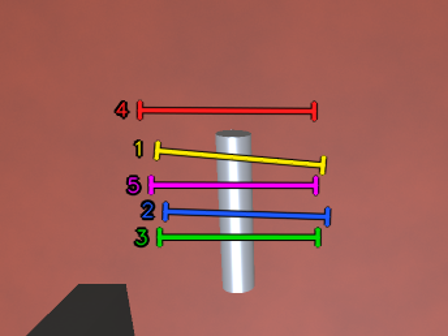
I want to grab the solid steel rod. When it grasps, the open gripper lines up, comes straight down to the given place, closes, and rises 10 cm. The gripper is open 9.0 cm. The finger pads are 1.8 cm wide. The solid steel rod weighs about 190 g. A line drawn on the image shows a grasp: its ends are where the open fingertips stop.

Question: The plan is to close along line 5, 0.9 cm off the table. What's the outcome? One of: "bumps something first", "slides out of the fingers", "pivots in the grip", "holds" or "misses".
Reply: holds
